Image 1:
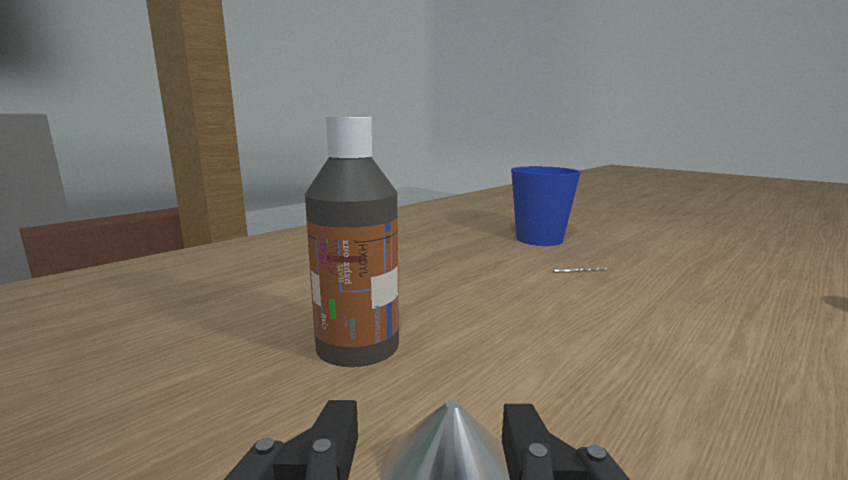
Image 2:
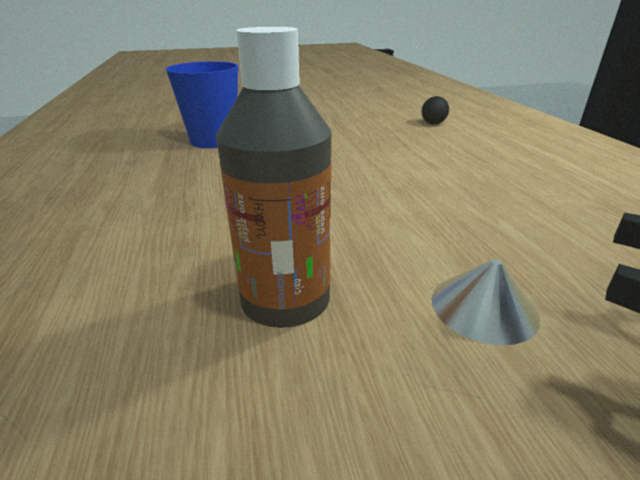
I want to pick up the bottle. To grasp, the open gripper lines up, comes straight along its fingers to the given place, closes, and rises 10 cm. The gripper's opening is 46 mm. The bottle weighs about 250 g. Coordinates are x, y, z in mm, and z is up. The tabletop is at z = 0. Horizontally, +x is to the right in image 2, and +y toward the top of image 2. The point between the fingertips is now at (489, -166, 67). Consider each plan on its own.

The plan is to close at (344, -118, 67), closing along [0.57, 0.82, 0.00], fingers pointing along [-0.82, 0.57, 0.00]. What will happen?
A finger hits the bottle on the way in.

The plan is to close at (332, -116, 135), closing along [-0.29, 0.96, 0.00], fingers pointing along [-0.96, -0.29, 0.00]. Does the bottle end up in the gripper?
No

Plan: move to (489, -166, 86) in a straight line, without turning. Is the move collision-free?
Yes

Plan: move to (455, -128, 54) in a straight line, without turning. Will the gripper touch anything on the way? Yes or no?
No
